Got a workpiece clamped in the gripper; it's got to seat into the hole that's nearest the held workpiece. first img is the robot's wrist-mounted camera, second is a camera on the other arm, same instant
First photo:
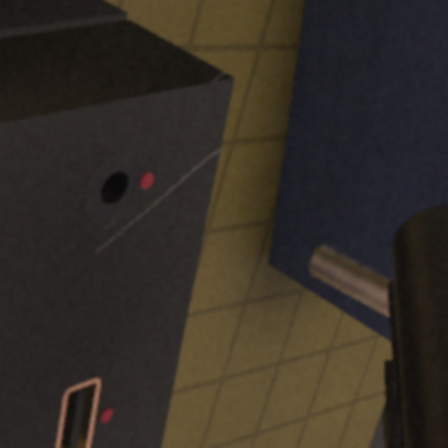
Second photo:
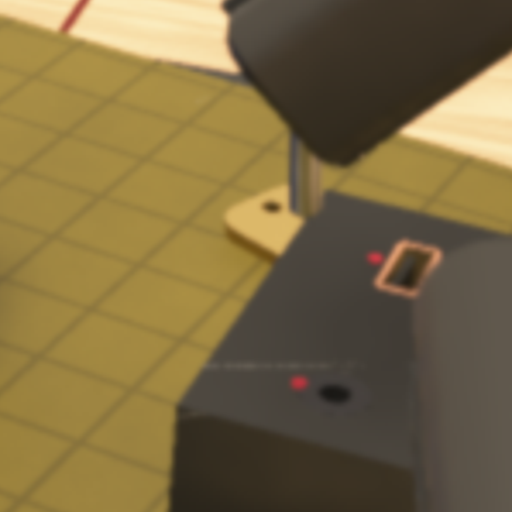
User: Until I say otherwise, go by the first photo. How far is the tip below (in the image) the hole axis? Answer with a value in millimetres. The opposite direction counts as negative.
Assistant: -5.7
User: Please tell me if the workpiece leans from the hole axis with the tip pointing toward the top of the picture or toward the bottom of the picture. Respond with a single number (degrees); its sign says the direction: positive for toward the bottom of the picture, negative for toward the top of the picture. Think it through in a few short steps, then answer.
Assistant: Tip at [316, 257]
10 mm back along its center line: [387, 295]
If it were straight, that would be at [383, 298]
The difference has a component of 5.0 px toward the top of the picture
At about 9.15 px/mm, that's 5.0 / 9.15 = 0.5 mm
Its rear end leans asin(0.5 / 10) = 3° that way, so its tip points toward the bottom of the picture
Answer: 3
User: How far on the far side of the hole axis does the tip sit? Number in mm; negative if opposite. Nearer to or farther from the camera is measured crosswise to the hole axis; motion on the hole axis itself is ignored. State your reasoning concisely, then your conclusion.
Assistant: The first photo: tip at [316, 257], hole at [114, 187]
The second photo: tip at [304, 212], hole at [335, 394]
Let g be the gap along the axis, d the offset away from the first photo's camera, and s the offset downward in the first photo
s ≈ -5.7 mm
In the first photo it looks 23.1 mm out along the axis: 0.77 g + 0.63 d + 0.01 s = 23.1
In the second photo it looks -6.7 mm across the axis (right is positive): -0.69 d + 0.72 s = -6.7
Solving: g = 27.0 mm, d = 3.8 mm
Answer: 3.8
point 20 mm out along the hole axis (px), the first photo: [231, 262]
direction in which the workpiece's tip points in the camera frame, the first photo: [-0.77, -0.44, 0.45]
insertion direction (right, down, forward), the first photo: [-0.72, -0.47, 0.51]
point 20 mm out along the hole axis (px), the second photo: [352, 262]
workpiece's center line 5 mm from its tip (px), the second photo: [304, 176]
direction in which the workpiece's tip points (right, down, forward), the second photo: [-0.01, 0.82, 0.58]
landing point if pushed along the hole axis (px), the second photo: [283, 392]
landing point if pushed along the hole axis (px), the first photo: [156, 158]
